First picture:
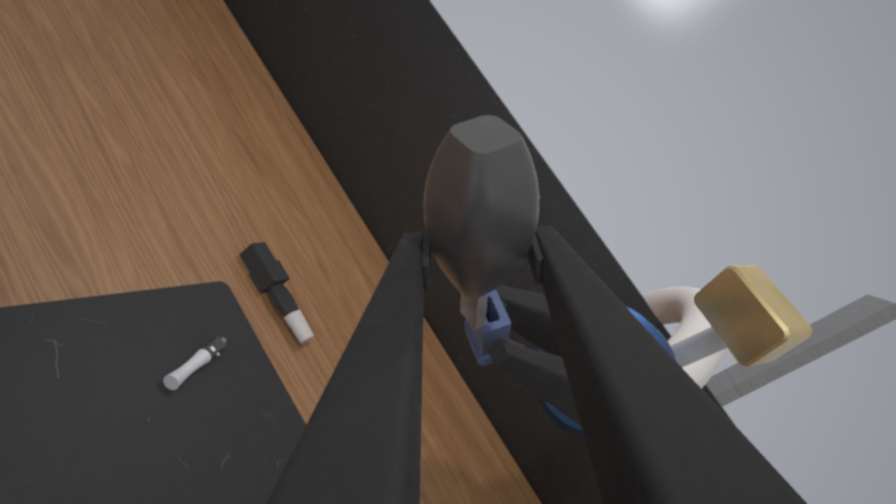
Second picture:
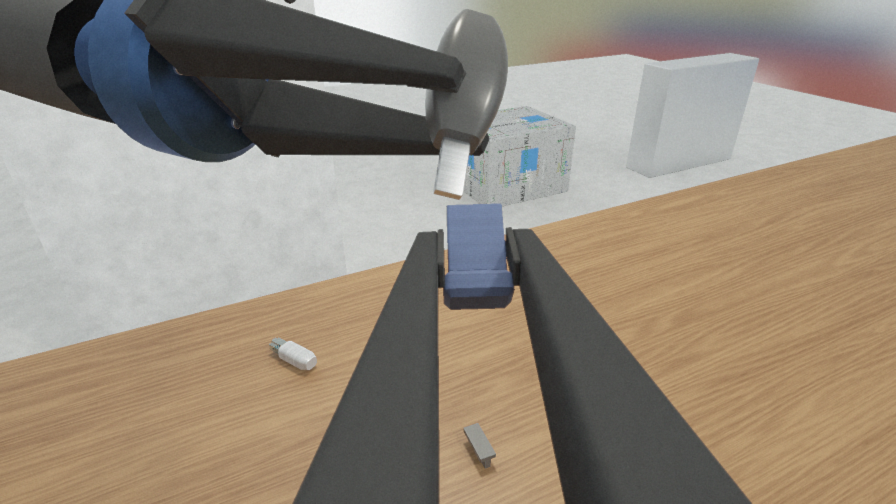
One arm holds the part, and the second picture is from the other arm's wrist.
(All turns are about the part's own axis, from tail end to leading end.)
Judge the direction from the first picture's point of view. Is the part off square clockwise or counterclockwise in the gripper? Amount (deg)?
30.9 degrees counterclockwise
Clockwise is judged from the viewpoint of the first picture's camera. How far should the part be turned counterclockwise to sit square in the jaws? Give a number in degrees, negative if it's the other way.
-30.9
